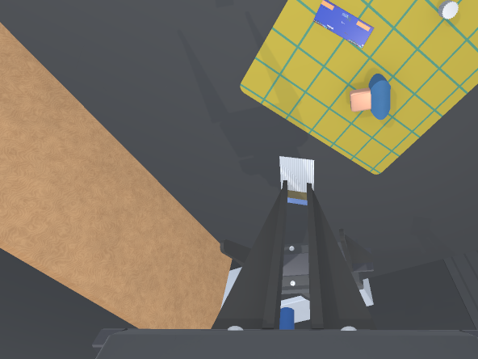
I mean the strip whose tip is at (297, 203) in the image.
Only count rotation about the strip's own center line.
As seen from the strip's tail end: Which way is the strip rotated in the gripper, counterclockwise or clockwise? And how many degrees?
15 degrees clockwise
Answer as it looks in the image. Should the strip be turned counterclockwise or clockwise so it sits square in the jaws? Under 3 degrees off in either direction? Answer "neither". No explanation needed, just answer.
Counterclockwise
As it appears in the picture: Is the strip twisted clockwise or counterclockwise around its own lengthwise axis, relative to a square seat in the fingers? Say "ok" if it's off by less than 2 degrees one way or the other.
Clockwise
